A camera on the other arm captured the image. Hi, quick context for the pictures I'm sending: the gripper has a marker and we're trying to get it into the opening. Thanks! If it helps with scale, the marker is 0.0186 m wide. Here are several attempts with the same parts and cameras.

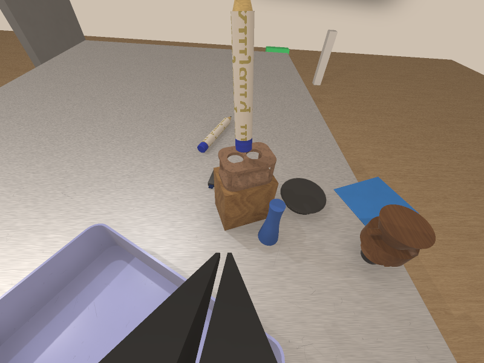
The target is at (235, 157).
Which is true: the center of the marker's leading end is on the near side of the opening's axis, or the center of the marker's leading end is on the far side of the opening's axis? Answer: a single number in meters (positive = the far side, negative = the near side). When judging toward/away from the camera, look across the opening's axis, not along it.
-0.004
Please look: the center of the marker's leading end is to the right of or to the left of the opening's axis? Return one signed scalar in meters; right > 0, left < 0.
0.009

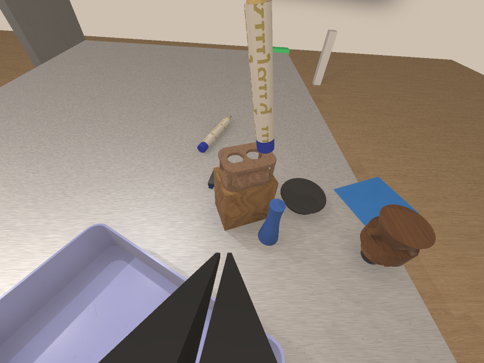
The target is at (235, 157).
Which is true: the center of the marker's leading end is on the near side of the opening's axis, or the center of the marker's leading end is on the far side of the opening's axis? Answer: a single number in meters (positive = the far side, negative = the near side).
-0.011
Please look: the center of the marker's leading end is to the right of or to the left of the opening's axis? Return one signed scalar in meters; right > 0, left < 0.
0.033

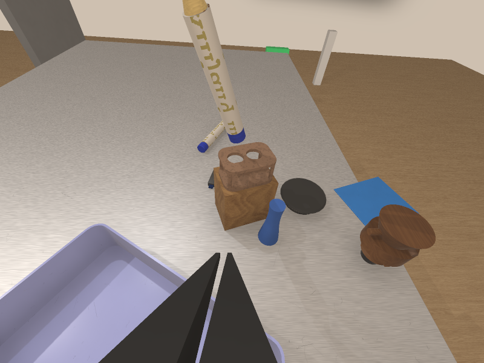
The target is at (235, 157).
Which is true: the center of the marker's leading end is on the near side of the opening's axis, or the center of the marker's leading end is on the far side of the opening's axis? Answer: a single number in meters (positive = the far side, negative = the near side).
0.004
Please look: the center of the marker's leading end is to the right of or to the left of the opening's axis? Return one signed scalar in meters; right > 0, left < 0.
0.001

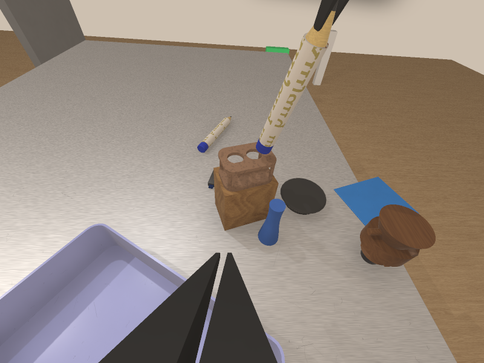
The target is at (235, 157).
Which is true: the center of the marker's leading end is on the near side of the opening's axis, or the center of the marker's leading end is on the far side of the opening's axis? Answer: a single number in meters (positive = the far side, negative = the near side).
0.007
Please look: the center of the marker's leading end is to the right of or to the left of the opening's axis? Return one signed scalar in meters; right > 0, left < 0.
0.031
